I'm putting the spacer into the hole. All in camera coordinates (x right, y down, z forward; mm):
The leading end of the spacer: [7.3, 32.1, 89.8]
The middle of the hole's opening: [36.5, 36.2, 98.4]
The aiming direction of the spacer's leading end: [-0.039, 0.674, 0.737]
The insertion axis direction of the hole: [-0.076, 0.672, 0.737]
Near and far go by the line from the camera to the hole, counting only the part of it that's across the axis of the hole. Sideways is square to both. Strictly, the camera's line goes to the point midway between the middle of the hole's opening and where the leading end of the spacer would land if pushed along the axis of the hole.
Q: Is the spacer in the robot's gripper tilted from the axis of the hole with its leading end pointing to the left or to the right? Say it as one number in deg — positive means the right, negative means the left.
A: +2
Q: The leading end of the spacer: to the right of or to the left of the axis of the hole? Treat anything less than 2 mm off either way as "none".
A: left
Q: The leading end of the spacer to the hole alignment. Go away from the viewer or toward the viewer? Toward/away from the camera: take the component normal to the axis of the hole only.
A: away
